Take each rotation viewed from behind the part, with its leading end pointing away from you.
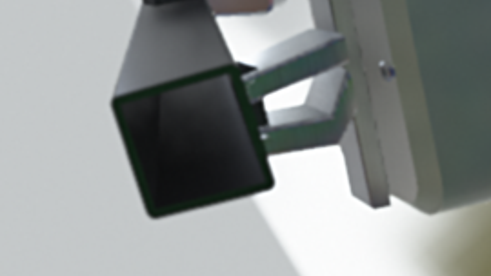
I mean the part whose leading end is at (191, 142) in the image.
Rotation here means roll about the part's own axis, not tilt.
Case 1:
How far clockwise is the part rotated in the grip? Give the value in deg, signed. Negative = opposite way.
6
